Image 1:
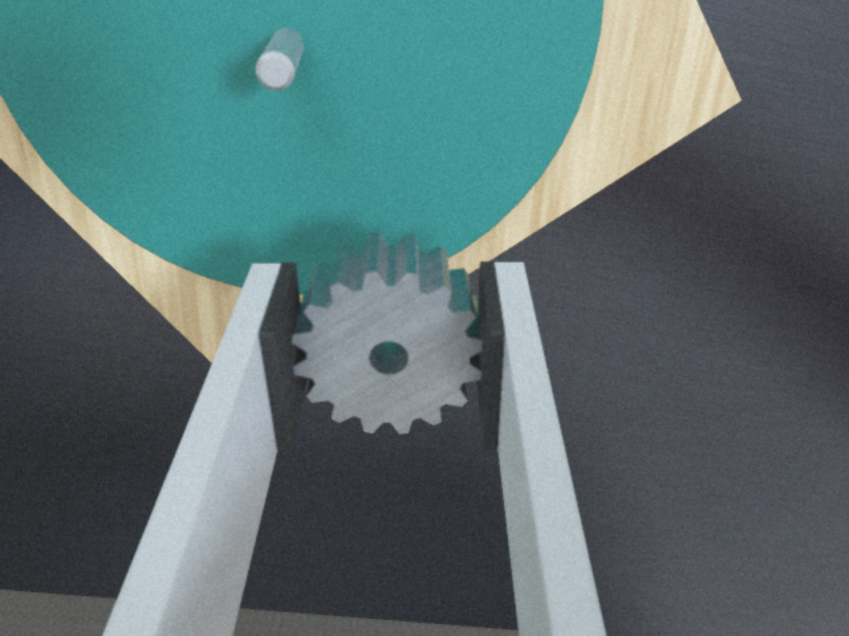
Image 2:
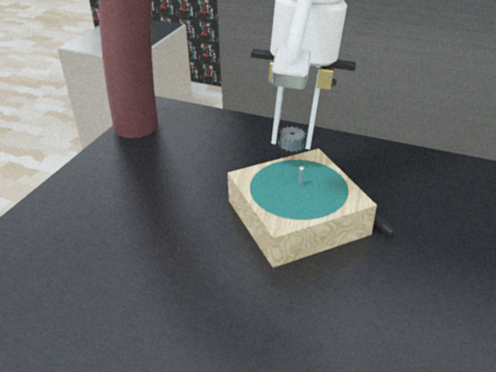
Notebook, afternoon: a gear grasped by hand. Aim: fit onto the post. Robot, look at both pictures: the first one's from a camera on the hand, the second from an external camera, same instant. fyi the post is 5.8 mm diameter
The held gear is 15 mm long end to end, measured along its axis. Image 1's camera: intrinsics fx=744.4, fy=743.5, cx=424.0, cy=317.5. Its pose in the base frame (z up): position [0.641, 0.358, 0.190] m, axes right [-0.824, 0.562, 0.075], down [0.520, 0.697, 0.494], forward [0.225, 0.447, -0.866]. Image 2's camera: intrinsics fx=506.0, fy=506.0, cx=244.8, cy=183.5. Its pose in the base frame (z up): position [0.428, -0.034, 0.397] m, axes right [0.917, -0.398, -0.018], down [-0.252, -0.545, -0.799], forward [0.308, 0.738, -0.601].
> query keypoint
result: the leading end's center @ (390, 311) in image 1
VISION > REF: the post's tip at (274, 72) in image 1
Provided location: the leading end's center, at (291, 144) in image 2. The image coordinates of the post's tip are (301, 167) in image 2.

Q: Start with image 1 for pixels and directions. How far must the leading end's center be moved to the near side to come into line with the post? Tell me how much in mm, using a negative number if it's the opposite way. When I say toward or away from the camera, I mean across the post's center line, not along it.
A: 39.2
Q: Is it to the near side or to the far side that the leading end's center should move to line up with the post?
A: Near side
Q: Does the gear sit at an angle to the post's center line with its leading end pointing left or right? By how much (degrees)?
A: 2.9° right
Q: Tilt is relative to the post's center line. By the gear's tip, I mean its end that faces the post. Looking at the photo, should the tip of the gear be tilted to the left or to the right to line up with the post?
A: To the left.
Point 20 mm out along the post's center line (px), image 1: (259, 104)
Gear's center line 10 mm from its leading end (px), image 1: (389, 341)
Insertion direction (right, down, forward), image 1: [-0.08, -0.49, 0.87]
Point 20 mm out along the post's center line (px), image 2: (302, 152)
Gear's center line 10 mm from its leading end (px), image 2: (292, 137)
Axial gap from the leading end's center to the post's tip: 2.4 mm
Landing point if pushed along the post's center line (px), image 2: (291, 146)
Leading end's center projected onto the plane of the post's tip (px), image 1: (389, 305)
